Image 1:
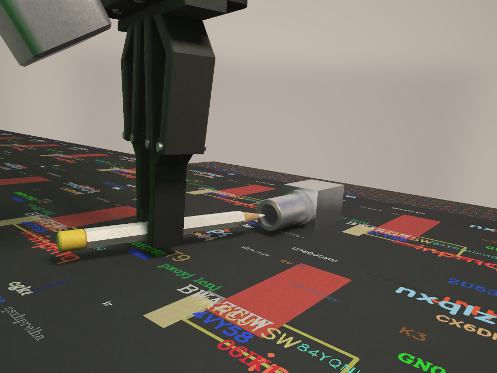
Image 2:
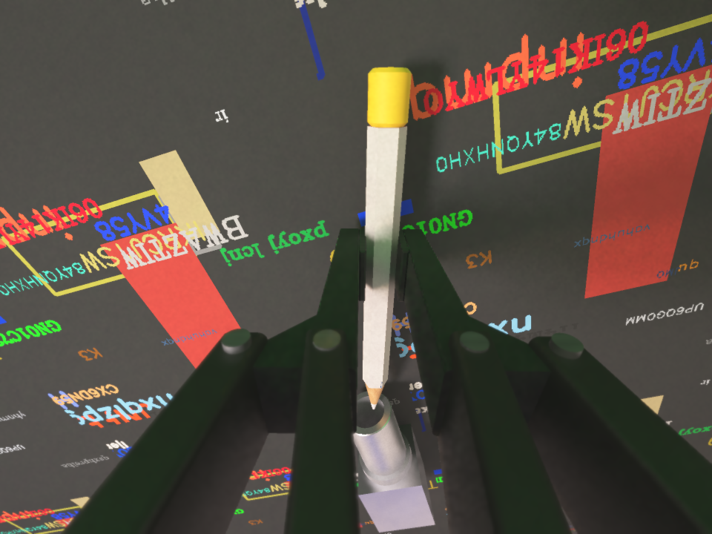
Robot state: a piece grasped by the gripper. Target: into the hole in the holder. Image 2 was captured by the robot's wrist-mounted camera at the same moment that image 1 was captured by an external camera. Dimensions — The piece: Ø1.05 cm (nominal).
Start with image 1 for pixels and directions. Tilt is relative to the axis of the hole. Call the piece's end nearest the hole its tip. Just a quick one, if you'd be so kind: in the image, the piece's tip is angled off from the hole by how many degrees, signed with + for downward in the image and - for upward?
+6.0°
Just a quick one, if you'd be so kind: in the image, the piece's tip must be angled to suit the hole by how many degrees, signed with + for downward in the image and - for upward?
-6.0°
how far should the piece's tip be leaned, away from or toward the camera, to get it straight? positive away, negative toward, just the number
+14.8°
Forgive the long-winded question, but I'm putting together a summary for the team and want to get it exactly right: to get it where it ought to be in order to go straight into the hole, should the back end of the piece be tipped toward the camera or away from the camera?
Toward
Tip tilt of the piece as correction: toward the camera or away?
As correction, the tip should be tilted 14.8° away from the camera.
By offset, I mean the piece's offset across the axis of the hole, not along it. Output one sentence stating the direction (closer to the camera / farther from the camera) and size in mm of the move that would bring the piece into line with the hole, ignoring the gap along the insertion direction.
Move it 3.0 mm closer to the camera.
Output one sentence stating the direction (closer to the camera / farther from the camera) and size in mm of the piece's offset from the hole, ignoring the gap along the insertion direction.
The piece is 3.0 mm farther from the camera.
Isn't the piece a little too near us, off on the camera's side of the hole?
No
